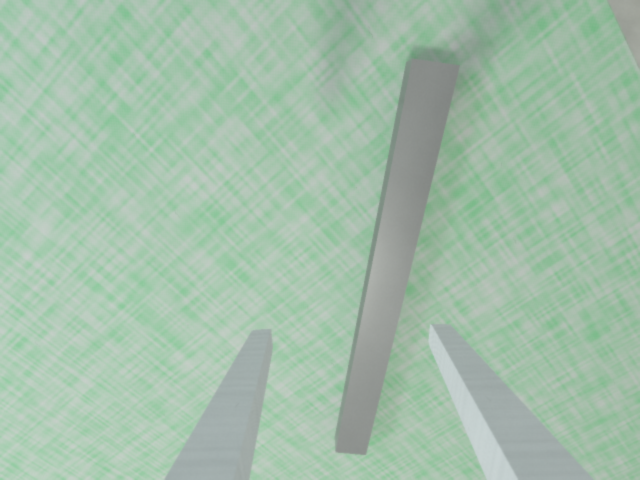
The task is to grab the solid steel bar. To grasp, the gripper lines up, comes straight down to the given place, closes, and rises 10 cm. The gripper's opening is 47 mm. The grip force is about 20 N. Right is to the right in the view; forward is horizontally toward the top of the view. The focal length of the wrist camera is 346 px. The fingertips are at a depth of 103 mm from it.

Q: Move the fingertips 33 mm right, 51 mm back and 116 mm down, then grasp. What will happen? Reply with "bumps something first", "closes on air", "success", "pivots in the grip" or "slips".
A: success

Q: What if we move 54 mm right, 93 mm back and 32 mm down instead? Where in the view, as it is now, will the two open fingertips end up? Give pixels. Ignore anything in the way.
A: (403, 458) and (501, 456)

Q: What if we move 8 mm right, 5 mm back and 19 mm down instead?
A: (303, 316) and (435, 312)

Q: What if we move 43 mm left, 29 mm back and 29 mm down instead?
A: (180, 354) and (295, 350)

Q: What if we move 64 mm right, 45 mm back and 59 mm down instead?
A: (418, 338) and (511, 336)
